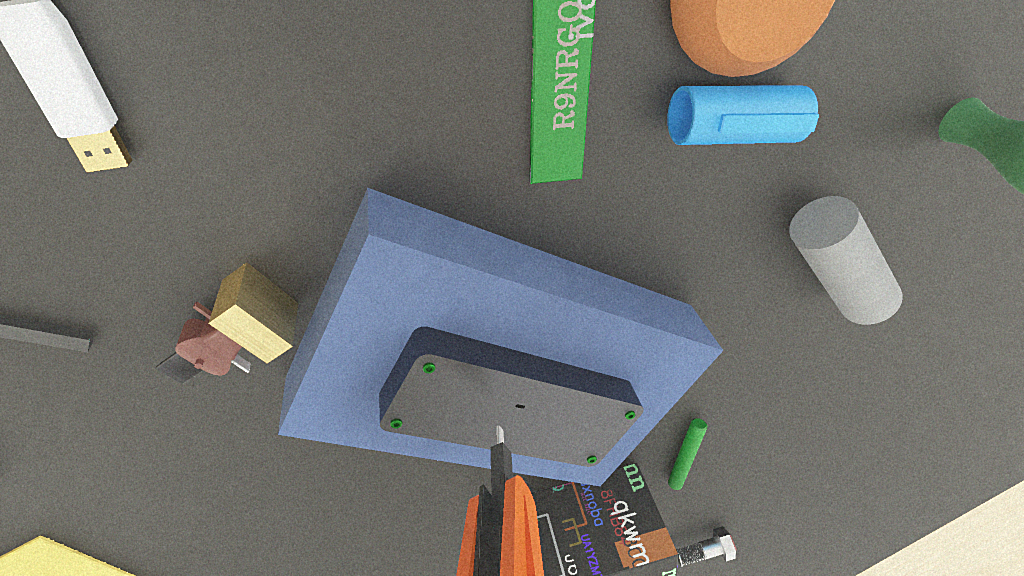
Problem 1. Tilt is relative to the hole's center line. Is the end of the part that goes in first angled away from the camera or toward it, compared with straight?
away
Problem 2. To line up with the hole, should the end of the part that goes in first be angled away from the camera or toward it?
toward
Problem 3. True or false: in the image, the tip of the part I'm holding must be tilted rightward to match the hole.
False
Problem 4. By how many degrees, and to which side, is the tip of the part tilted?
8° to the right
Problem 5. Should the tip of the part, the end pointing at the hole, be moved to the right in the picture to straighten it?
No
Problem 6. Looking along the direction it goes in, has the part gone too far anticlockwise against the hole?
No
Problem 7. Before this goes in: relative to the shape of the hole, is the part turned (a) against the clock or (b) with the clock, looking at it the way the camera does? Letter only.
b
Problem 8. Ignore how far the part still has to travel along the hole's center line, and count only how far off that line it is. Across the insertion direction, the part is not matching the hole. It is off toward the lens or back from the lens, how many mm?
Toward the lens, 2 mm.
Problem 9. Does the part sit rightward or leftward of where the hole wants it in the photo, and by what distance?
Leftward, 9 mm
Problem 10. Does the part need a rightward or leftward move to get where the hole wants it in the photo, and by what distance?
Rightward, 9 mm
